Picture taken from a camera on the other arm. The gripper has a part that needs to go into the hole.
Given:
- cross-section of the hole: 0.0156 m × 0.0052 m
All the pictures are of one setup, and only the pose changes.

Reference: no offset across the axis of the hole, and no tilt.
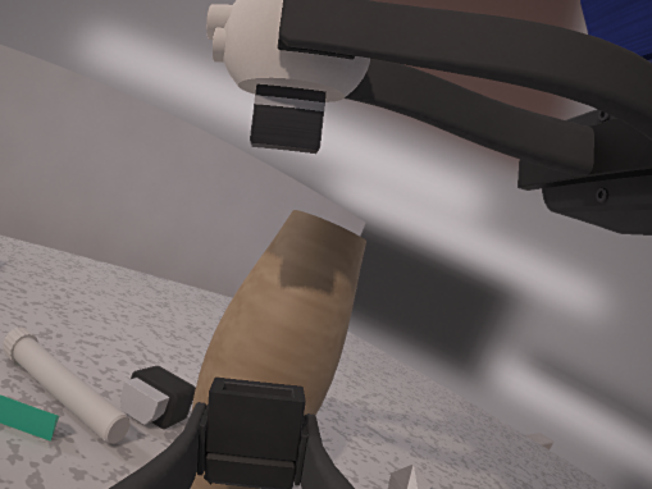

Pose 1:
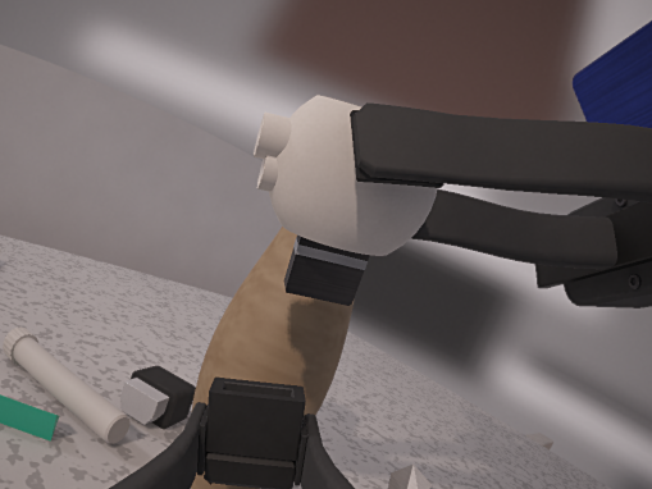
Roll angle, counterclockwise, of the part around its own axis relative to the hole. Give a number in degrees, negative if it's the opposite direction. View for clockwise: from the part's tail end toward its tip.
6.7

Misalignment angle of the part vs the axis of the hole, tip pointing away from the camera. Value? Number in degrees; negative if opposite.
18.1

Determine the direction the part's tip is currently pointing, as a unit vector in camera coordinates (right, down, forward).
[-0.25, 0.82, 0.51]

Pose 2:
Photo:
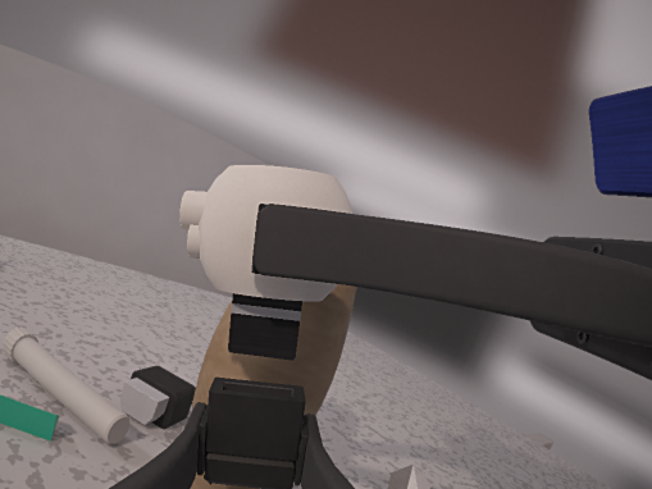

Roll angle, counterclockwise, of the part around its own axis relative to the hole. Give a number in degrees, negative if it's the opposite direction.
-4.0

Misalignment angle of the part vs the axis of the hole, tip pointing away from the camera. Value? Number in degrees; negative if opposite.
0.3

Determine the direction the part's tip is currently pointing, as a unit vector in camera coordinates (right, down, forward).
[-0.11, 0.97, 0.23]

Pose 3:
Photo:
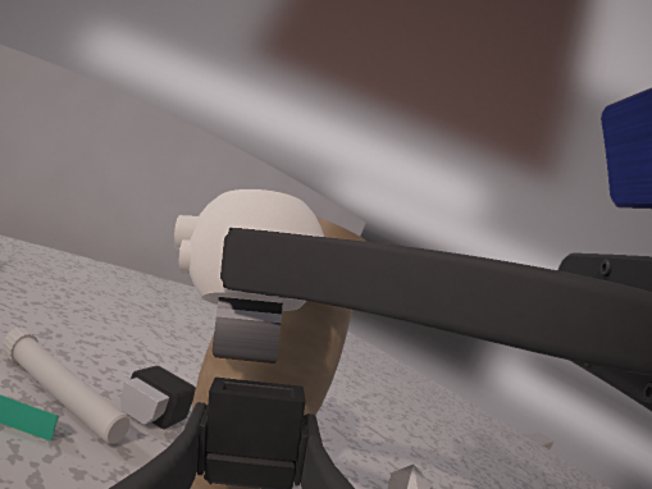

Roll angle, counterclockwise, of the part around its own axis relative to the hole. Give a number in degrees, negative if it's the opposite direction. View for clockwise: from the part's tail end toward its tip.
-0.1

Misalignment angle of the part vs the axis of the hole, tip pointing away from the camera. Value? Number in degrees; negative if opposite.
-24.1

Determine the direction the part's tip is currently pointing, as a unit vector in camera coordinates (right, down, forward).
[-0.09, 0.98, -0.19]

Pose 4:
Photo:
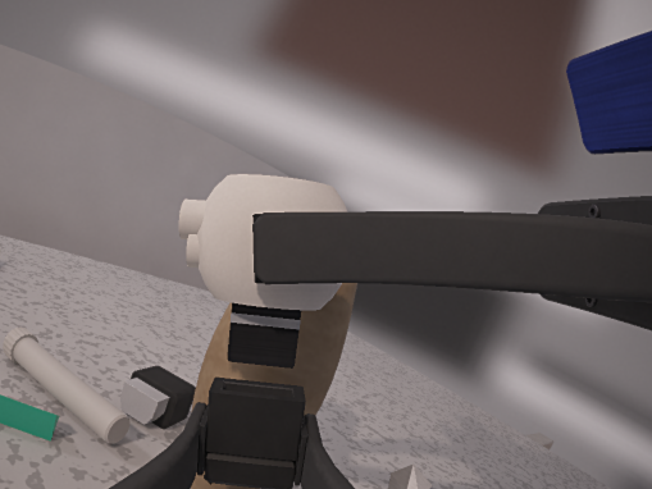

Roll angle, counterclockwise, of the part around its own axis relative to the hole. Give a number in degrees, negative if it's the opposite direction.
0.0

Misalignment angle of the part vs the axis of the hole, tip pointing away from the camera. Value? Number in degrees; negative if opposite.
-0.3

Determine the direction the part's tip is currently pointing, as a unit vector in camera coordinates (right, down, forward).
[-0.11, 0.97, 0.22]

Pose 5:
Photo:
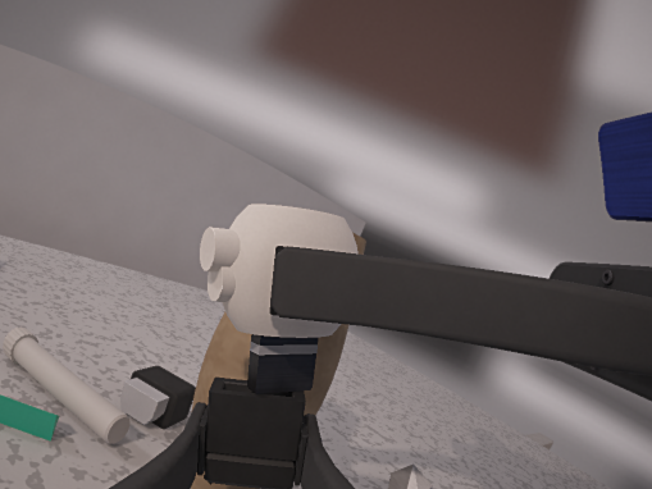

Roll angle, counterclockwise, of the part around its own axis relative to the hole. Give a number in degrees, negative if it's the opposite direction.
28.8

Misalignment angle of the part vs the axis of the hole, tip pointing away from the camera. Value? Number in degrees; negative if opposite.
-2.4

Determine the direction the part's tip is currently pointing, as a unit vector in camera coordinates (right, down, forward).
[-0.10, 0.98, 0.18]

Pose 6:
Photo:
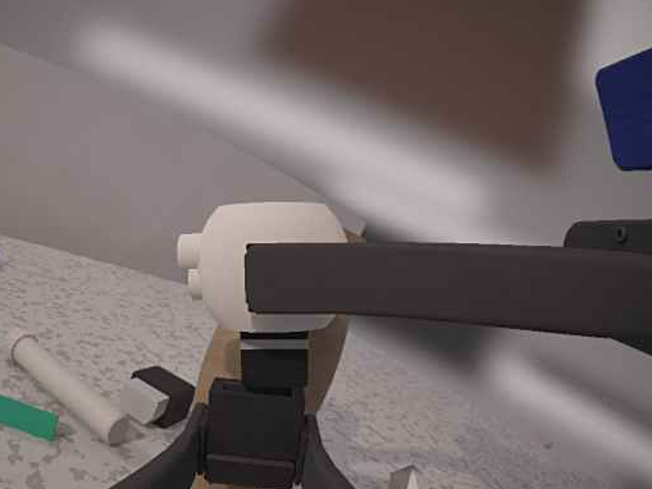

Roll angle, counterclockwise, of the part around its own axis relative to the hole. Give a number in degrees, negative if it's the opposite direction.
-1.8

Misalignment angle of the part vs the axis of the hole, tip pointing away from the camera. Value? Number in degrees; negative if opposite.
-0.1

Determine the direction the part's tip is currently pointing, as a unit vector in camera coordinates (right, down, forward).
[0.02, 0.98, 0.22]
